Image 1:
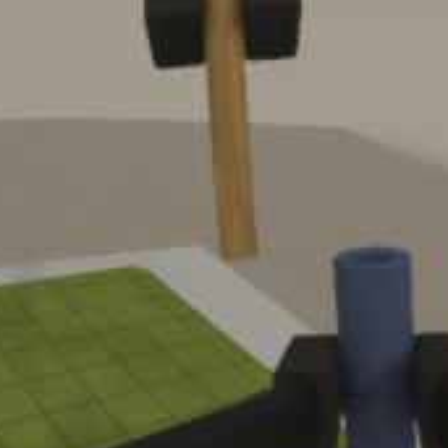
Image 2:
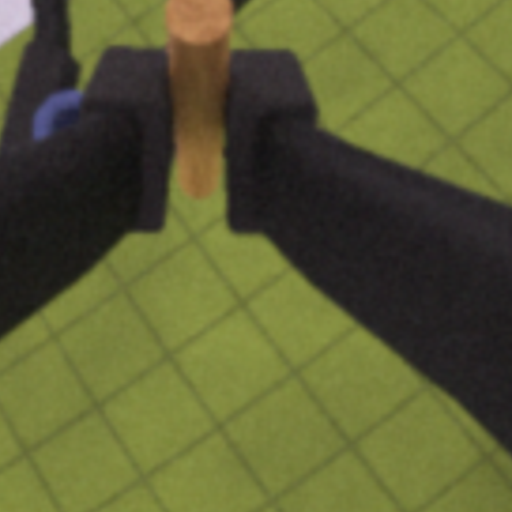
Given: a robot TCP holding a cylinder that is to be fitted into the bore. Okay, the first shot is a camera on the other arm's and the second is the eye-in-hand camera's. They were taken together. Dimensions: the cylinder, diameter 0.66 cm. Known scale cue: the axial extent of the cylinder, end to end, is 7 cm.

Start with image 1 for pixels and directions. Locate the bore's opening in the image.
[372, 255]
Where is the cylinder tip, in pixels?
[239, 255]
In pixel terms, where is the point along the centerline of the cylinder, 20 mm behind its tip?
[230, 142]
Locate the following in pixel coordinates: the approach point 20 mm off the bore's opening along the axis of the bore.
[366, 137]
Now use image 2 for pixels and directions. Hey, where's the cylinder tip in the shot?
[199, 179]
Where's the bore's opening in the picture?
[71, 126]
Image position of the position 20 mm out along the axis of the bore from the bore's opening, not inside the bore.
[55, 88]
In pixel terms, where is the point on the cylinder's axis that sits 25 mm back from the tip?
[198, 138]
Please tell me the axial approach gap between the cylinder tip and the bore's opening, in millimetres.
0
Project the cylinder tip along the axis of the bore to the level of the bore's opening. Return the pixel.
[199, 179]
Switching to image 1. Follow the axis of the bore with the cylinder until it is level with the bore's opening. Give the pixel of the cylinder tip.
[239, 256]
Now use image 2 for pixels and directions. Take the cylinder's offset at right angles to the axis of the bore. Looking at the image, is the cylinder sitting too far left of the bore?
No
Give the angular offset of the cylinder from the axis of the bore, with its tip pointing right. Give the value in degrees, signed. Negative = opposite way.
0
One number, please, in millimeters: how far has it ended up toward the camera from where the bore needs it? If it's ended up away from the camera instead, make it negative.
+14 mm
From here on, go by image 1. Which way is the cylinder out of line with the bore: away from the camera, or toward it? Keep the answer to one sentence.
It is out of line away from the camera.
